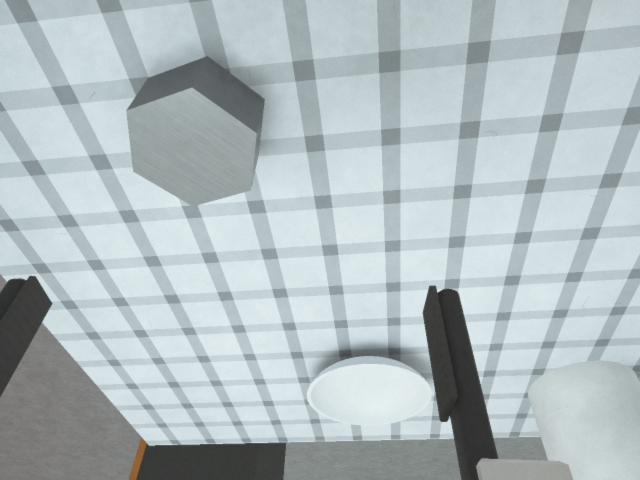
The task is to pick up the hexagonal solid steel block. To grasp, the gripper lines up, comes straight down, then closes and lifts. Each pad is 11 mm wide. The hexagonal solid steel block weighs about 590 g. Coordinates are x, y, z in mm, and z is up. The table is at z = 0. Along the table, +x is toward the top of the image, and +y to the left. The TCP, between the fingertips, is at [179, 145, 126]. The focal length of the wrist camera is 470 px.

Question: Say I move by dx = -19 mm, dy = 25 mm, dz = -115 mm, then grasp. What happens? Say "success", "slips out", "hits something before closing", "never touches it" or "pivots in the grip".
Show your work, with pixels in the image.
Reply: Open fingertips: [119, 126] and [331, 130]
Their height above the table: 12 mm
Way in: clear.
The fingers overlap it by 19 mm from their tips.
Width at the pads: 55 mm
Once gripped, the pads press on it about 5° from head-on.
Weight: about 590 g
Center of mass: [199, 134], 2 mm horizontally from the middle of where it's gripped
The pads can hold that.
Answer: success

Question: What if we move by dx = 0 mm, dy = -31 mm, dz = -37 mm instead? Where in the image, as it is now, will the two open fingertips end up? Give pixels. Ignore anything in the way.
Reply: [195, 202] and [510, 209]

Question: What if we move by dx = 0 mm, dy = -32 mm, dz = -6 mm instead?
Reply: [172, 275] and [543, 284]

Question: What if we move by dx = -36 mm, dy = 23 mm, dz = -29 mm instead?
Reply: [59, 292] and [334, 298]

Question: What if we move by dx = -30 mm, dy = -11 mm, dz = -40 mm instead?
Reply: [157, 259] and [427, 265]
